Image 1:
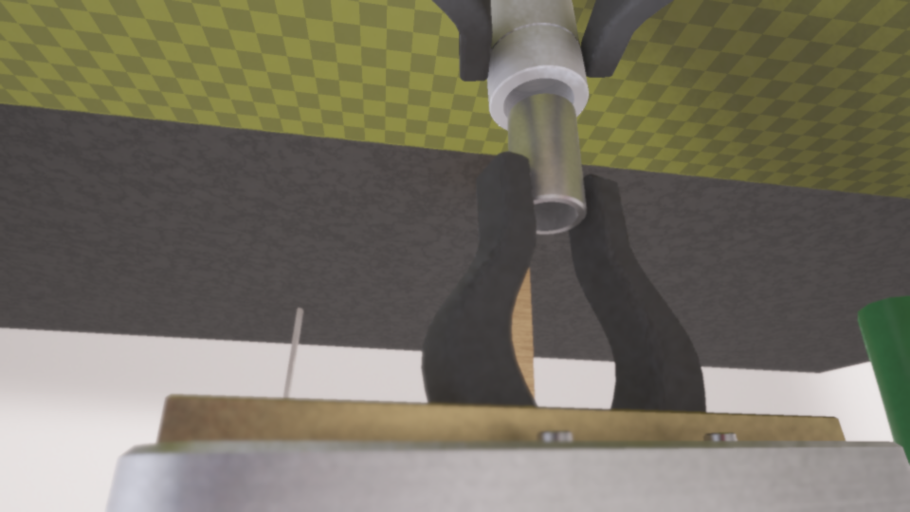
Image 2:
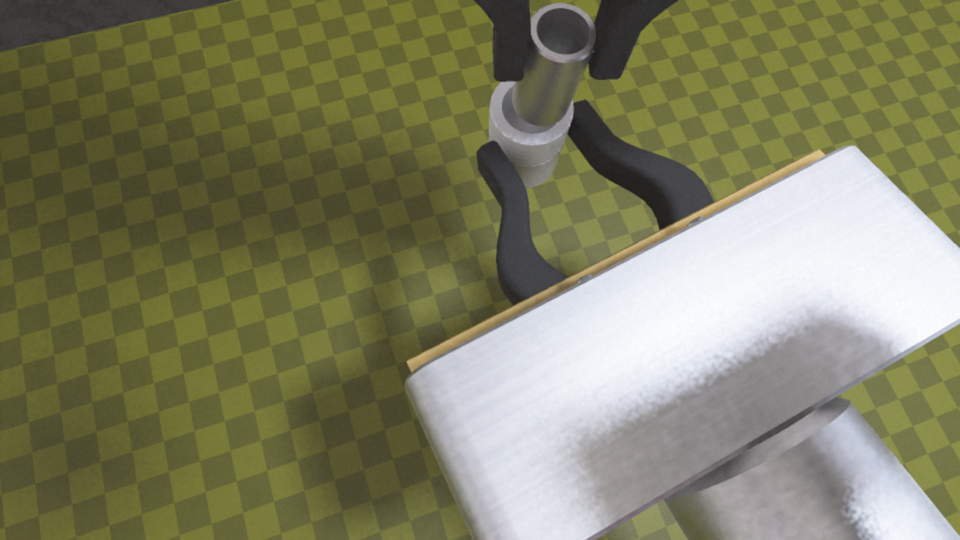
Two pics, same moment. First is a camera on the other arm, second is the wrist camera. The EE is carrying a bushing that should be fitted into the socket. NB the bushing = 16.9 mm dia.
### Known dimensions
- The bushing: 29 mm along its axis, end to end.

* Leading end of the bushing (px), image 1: (541, 118)
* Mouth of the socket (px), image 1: (538, 104)
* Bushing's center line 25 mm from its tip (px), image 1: (546, 203)
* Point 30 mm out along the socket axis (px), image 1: (551, 203)
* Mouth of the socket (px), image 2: (531, 106)
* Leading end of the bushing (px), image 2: (540, 100)
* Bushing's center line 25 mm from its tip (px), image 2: (560, 41)
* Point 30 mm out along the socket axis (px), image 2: (545, 38)
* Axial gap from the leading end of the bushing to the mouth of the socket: 7 mm
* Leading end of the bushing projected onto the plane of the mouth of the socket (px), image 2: (537, 113)
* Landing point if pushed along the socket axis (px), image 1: (538, 96)

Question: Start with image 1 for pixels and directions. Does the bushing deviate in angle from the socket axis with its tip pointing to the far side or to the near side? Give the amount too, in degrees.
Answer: Far side, 2 degrees

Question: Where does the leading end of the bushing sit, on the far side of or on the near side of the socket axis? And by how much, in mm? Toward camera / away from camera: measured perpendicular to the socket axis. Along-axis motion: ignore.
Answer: Near side, 3 mm

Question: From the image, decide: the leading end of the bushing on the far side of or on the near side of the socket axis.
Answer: Near side

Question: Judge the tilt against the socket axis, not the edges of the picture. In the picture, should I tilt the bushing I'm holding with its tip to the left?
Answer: Yes
